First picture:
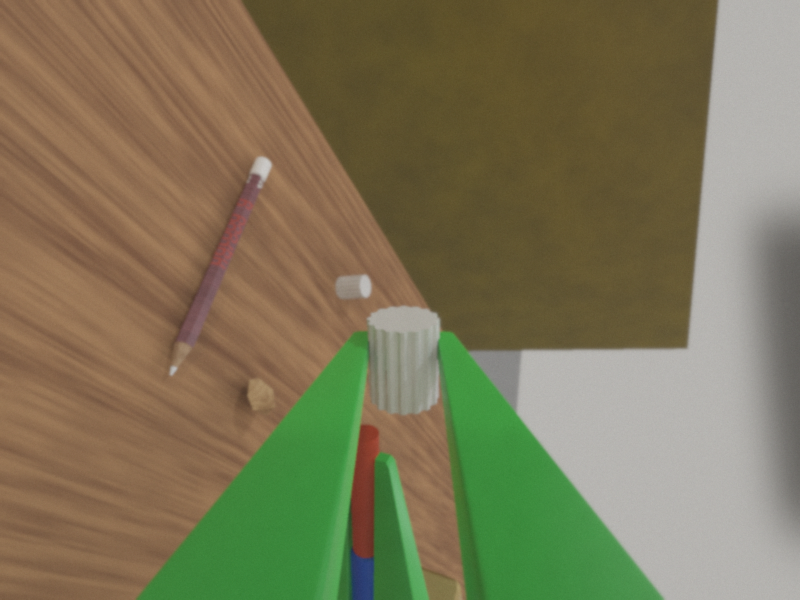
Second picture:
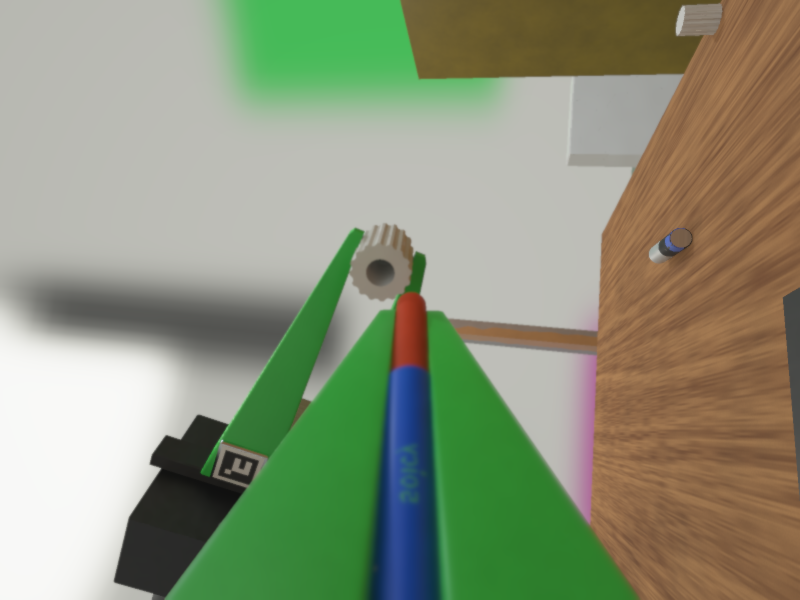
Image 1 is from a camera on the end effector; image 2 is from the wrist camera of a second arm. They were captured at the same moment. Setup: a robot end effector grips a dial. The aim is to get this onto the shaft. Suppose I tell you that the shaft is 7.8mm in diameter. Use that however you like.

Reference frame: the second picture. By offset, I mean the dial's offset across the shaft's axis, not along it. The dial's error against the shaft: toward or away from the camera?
Toward
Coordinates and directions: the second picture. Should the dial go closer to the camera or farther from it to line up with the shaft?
Farther
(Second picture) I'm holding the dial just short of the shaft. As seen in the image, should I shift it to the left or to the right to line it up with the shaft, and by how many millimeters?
To the right, 9.3 mm
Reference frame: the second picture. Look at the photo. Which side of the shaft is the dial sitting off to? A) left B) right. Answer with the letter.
A
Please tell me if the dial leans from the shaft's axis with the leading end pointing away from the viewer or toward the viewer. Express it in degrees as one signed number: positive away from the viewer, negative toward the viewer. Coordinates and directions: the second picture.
0.7
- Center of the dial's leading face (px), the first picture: [404, 396]
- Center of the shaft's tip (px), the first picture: [363, 433]
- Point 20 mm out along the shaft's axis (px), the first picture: [362, 363]
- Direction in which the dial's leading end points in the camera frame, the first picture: [0.01, 0.94, 0.33]
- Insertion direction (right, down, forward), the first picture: [0.00, 0.94, 0.35]
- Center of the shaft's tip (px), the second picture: [411, 305]
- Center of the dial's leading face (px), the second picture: [380, 272]
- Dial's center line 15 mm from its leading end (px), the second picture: [384, 255]
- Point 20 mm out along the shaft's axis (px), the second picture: [412, 279]
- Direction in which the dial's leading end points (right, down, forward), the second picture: [-0.05, 0.40, -0.92]
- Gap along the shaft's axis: 9.7 mm
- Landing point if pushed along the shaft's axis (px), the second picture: [377, 285]
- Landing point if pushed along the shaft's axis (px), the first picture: [403, 428]
